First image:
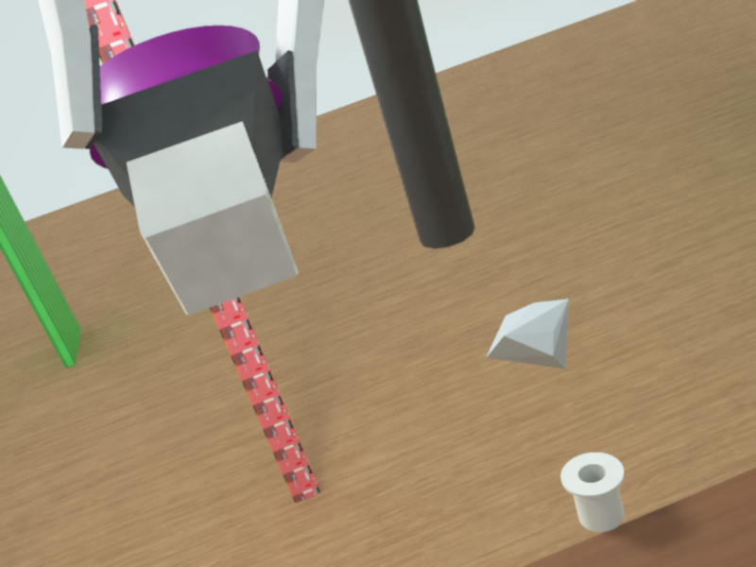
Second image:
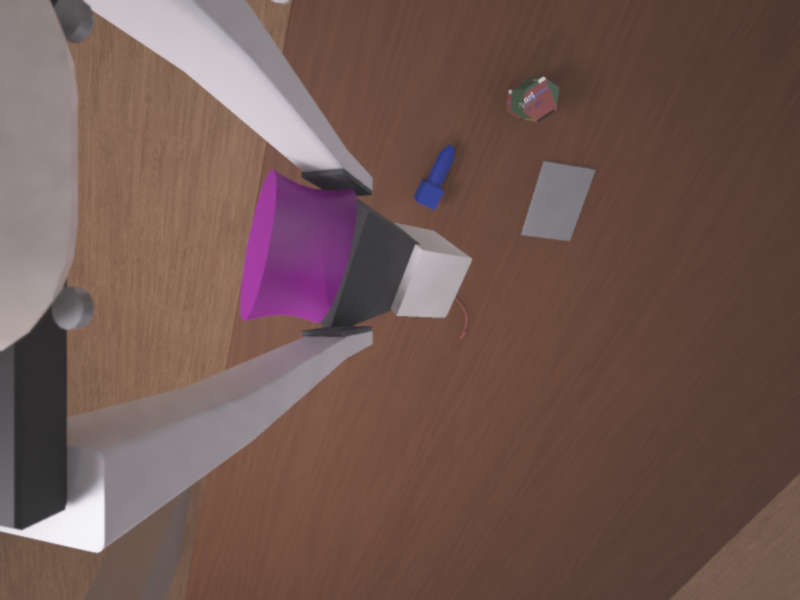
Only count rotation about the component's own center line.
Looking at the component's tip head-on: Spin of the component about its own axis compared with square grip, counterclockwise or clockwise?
Counterclockwise

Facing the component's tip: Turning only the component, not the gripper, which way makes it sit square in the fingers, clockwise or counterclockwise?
Clockwise

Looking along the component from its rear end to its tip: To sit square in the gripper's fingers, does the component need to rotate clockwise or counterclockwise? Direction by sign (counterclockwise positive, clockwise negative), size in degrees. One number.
31

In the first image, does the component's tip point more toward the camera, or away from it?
Toward

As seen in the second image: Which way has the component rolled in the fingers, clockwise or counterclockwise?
Clockwise
